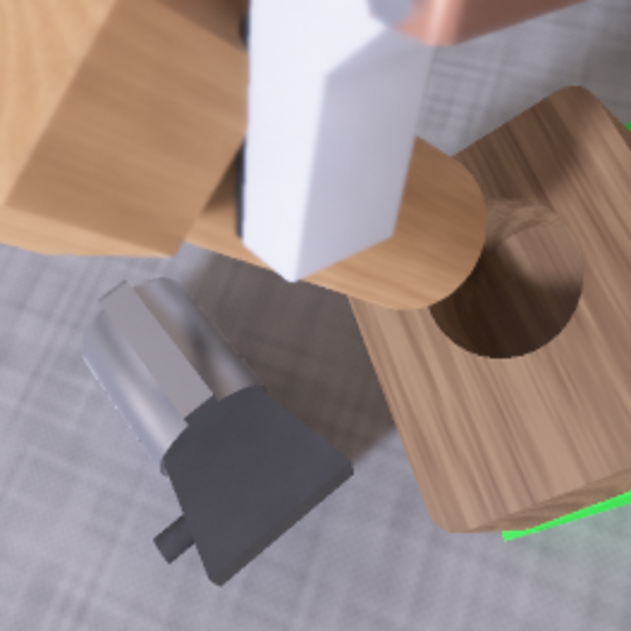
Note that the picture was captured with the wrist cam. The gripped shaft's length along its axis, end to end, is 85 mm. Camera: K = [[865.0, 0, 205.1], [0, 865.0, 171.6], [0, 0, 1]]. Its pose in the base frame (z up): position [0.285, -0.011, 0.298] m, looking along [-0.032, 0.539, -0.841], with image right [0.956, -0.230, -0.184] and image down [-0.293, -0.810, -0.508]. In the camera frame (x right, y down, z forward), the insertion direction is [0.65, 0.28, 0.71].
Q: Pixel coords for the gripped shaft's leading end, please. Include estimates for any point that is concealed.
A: (408, 228)

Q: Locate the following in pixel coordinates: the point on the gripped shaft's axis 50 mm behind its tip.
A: (211, 135)

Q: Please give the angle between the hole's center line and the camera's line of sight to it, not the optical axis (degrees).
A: 25 degrees

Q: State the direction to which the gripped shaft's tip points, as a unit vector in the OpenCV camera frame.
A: [0.65, 0.28, 0.71]

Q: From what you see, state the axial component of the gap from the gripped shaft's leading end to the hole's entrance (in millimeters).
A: 28.6 mm

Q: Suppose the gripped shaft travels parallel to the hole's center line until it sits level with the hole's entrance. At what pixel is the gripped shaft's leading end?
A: (482, 263)

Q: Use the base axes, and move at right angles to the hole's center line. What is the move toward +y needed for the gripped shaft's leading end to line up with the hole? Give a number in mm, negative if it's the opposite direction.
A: -3.6

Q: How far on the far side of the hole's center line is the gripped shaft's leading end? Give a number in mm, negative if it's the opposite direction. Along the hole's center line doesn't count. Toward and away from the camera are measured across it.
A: 4.0

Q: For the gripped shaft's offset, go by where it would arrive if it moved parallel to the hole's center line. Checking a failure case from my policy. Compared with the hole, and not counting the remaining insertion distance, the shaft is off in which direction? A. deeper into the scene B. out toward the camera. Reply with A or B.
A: A

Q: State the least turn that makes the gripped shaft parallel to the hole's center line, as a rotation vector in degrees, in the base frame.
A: [0, 0, 0]

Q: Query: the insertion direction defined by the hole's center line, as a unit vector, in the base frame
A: [0.52, 0.01, -0.85]

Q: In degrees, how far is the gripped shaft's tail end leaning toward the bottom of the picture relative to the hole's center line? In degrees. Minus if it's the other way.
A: 0

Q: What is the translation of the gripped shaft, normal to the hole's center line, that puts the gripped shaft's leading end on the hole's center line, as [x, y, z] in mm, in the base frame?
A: [1.6, -3.6, 0.9]
